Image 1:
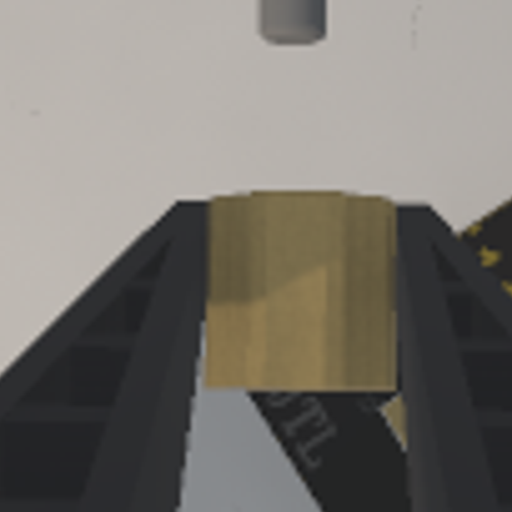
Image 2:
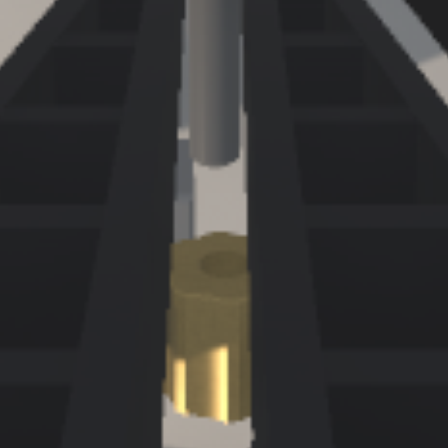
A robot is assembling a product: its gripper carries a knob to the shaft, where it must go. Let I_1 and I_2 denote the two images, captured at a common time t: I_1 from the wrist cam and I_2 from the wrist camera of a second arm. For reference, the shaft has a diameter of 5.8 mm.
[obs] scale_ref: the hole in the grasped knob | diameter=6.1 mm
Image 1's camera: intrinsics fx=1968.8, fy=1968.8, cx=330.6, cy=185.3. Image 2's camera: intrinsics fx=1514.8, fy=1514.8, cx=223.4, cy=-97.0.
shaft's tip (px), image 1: (292, 40)
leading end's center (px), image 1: (303, 201)
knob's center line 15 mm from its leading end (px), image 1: (300, 381)
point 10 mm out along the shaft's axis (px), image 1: (290, 158)
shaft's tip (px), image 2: (214, 158)
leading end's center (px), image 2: (224, 264)
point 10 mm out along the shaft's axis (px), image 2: (214, 237)
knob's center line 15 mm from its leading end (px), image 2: (224, 376)
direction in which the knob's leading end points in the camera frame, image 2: [0.00, -0.96, -0.28]
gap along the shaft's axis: 14 mm
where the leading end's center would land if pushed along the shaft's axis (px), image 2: (224, 157)
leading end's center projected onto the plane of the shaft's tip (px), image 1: (305, 41)
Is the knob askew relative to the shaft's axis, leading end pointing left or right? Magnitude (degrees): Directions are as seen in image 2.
0 degrees
